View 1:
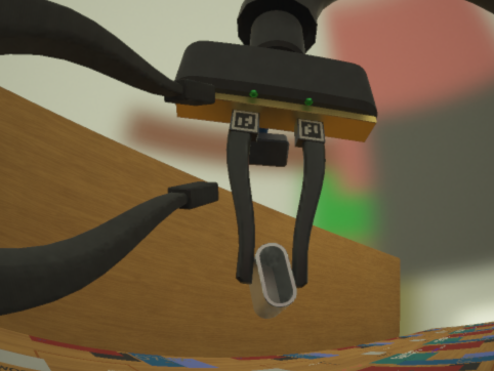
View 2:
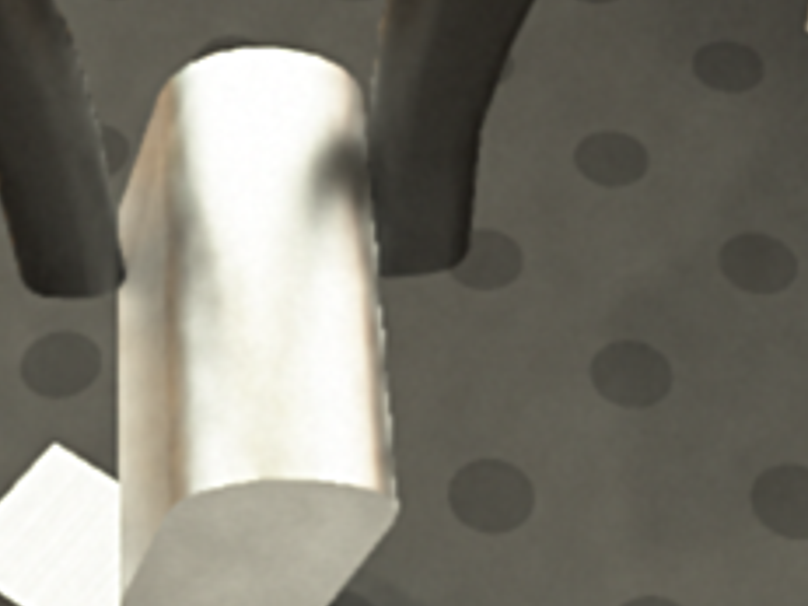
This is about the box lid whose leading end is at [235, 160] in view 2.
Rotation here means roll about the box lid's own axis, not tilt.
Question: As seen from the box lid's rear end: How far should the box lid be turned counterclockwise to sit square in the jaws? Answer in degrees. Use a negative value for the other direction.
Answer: +15
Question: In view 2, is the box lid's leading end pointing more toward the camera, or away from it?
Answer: away
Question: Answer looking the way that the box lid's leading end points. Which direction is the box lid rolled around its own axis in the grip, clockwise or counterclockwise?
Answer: clockwise
